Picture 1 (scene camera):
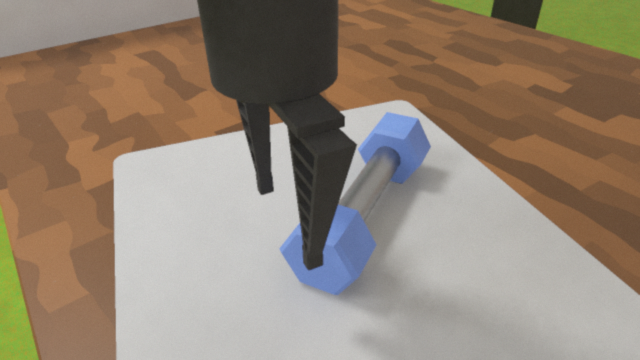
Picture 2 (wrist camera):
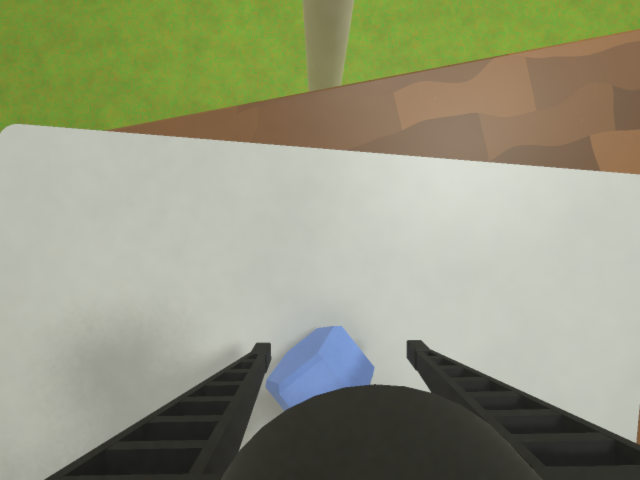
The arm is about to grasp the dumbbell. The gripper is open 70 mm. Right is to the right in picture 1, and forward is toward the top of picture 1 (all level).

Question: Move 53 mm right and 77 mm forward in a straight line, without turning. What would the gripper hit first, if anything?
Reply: The dumbbell
